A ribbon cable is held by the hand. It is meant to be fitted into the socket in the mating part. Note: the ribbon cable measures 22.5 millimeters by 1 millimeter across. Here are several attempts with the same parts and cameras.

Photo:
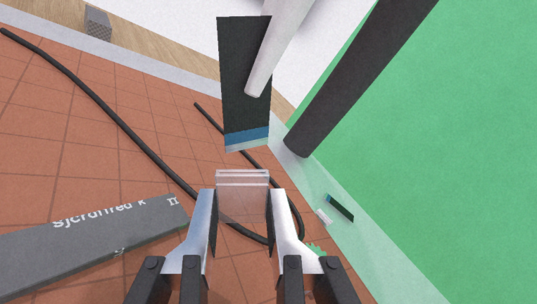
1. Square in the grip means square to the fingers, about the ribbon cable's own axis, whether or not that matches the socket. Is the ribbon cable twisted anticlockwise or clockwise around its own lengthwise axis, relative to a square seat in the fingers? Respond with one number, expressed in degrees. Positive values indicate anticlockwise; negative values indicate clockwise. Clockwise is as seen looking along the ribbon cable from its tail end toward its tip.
0
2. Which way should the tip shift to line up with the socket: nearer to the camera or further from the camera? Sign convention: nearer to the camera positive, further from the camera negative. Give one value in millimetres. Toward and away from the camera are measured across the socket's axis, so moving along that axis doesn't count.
5.6
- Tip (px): [247, 148]
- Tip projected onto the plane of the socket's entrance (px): [246, 165]
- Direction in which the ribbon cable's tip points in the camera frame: [0.01, 0.80, 0.60]
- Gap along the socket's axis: 10.6 mm

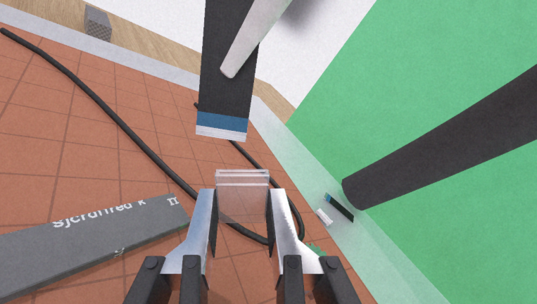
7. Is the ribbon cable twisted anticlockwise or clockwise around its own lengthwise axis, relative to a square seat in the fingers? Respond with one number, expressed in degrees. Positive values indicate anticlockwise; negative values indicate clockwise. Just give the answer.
-1
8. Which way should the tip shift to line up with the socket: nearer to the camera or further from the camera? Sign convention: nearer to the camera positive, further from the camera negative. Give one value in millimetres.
-0.7
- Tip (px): [220, 138]
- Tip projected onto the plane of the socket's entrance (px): [222, 173]
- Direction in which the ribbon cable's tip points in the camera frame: [-0.14, 0.95, 0.29]
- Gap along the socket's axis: 19.7 mm

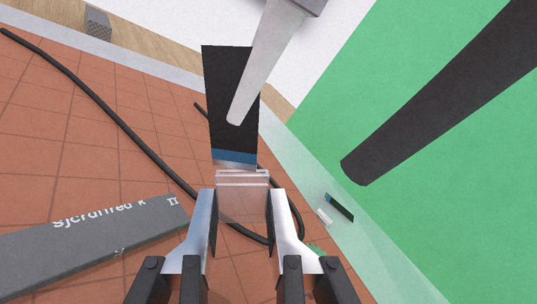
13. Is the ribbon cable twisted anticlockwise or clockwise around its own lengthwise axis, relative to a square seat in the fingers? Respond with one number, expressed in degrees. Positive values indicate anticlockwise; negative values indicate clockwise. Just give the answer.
-15
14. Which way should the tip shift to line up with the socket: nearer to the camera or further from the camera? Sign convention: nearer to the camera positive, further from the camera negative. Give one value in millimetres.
0.7
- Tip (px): [234, 168]
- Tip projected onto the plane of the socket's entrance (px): [234, 171]
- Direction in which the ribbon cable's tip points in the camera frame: [0.00, 0.81, 0.59]
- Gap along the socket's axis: 2.1 mm

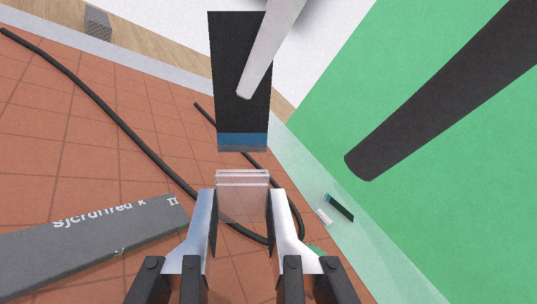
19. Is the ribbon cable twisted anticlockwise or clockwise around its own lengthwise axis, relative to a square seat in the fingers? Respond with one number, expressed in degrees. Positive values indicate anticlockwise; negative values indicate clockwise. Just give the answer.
0
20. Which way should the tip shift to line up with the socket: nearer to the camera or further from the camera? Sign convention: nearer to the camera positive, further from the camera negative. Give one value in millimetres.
0.0
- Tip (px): [242, 151]
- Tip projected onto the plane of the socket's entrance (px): [242, 172]
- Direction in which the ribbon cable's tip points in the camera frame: [0.00, 0.81, 0.59]
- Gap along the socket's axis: 11.9 mm

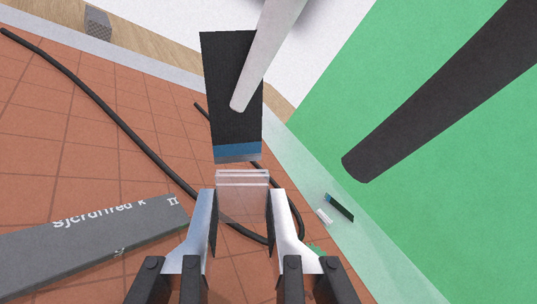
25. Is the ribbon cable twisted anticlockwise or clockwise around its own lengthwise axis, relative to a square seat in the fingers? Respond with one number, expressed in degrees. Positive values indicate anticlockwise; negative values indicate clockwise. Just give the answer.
8
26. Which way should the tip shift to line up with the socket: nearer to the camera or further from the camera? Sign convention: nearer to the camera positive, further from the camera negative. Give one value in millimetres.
-0.6
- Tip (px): [238, 161]
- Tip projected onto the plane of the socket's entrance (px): [238, 172]
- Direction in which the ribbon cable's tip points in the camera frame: [0.03, 0.83, 0.56]
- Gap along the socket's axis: 6.6 mm

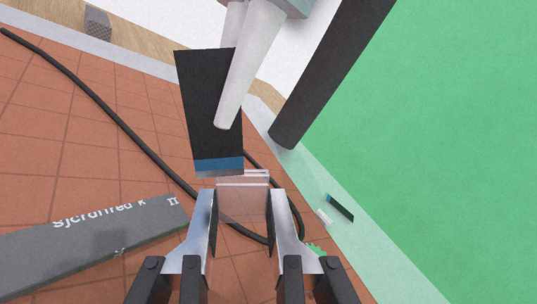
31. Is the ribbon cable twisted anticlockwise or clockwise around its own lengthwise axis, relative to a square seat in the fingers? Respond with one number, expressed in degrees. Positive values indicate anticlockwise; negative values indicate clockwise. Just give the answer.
-24
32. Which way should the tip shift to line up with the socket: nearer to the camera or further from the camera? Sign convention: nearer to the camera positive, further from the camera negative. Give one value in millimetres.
-4.9
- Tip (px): [220, 176]
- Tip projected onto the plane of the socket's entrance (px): [220, 178]
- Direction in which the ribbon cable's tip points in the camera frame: [0.04, 0.85, 0.53]
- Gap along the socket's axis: 1.7 mm

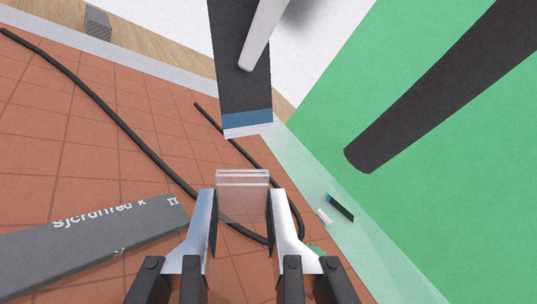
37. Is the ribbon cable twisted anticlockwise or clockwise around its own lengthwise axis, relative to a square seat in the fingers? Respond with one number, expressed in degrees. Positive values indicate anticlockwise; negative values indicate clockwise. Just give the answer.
20
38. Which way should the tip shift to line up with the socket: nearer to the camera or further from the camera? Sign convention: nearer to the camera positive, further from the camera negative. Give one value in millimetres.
-2.1
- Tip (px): [249, 135]
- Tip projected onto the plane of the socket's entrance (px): [248, 174]
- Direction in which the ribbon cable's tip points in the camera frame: [0.10, 0.94, 0.34]
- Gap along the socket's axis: 21.6 mm

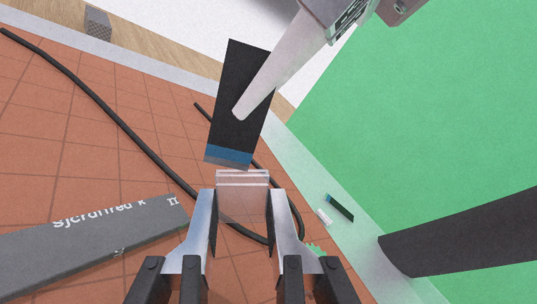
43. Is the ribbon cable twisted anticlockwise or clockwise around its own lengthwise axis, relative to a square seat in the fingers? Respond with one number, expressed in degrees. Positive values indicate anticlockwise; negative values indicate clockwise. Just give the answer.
26
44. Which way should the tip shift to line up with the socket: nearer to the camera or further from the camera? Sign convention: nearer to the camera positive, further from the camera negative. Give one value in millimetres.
0.8
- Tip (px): [225, 166]
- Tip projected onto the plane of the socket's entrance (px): [225, 171]
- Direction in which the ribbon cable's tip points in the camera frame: [-0.27, 0.83, 0.49]
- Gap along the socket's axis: 3.2 mm
